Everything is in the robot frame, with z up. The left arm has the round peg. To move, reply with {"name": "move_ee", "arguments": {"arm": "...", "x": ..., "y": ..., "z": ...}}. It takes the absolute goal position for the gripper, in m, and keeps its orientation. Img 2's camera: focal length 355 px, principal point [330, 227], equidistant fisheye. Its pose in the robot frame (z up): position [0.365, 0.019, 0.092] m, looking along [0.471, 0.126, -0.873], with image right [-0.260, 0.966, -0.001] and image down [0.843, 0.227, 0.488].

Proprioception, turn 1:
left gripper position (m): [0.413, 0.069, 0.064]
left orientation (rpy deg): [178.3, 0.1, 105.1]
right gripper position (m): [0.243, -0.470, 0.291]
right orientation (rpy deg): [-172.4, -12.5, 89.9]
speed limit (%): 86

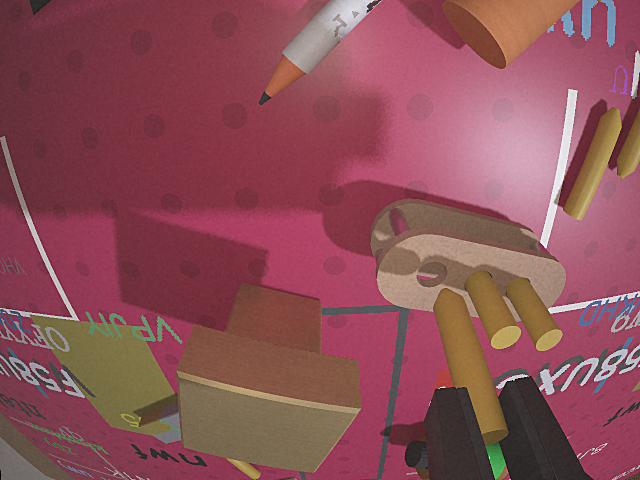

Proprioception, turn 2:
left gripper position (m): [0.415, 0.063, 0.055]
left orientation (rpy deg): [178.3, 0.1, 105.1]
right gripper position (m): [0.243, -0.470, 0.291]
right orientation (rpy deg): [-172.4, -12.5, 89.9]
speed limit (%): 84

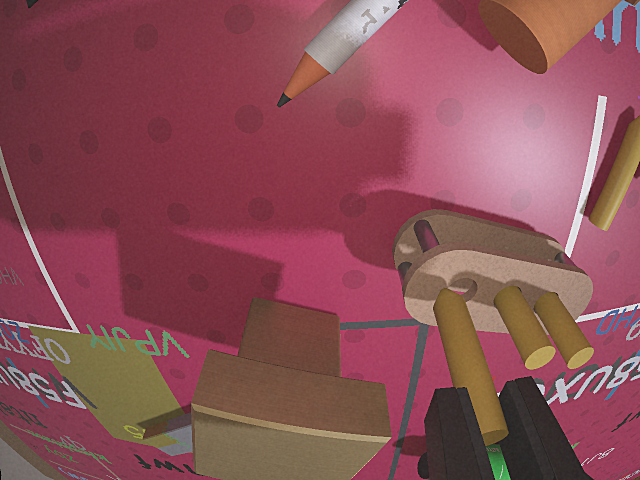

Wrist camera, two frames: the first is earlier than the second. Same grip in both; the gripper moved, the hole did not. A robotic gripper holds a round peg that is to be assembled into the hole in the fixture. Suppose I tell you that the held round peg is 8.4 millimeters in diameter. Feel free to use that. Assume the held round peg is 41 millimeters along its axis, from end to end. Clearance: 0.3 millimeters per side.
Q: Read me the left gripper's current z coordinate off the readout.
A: 0.055 m
